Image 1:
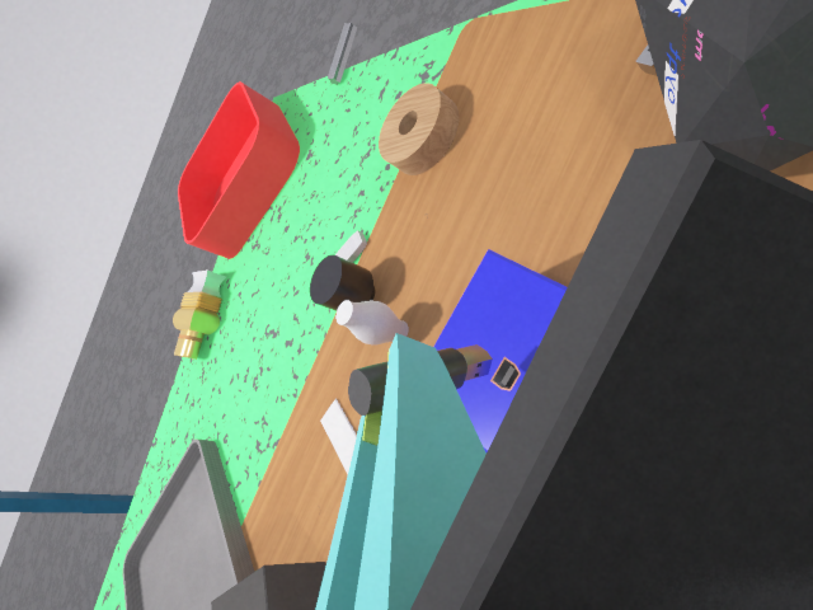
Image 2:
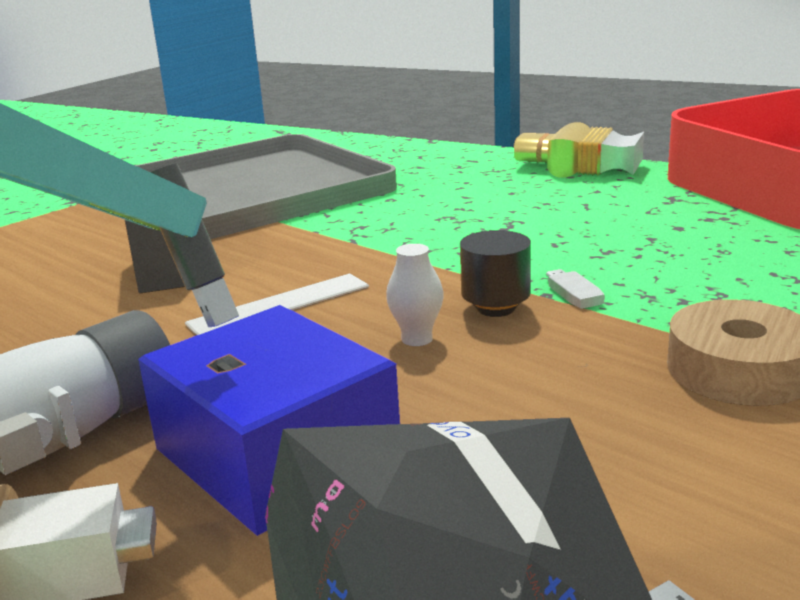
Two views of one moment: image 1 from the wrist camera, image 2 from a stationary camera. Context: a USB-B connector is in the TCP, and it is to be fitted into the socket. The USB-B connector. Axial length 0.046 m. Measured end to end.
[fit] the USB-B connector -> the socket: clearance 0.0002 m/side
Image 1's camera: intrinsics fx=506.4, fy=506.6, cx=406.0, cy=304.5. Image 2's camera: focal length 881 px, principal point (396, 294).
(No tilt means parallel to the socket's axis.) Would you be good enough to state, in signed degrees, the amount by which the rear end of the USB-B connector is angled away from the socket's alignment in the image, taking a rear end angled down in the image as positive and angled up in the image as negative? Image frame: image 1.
+23°
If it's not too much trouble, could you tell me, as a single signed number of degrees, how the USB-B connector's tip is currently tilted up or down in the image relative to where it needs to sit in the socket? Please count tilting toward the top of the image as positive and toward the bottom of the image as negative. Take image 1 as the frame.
+23°
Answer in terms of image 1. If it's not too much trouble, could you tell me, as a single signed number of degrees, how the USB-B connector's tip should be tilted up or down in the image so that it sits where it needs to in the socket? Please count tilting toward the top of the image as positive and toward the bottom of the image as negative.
-23°
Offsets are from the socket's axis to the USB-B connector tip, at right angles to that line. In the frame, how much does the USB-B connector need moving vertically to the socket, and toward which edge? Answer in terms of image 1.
1.9 mm, toward the bottom edge
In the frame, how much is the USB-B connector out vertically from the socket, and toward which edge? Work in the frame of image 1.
1.9 mm, toward the top edge
